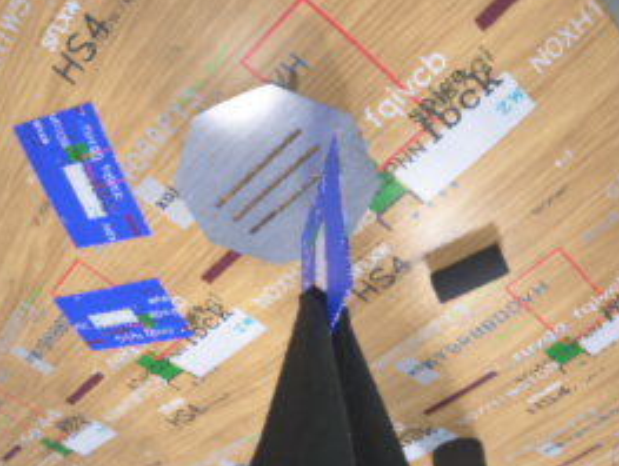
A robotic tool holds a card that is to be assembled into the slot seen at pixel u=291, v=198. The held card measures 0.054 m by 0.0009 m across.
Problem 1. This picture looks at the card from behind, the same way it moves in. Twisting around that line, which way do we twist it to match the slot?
Clockwise.

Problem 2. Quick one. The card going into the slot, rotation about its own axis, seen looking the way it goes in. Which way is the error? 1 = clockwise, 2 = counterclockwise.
2

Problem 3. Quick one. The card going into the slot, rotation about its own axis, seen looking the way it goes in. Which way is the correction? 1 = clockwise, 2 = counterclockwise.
1

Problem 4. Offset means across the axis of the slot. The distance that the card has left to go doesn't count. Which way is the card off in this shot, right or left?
It's off to the right.

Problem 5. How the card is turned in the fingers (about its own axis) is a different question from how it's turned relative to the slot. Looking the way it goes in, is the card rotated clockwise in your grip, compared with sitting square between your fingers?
No

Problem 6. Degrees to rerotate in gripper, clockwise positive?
+30°

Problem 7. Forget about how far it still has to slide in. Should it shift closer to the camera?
No
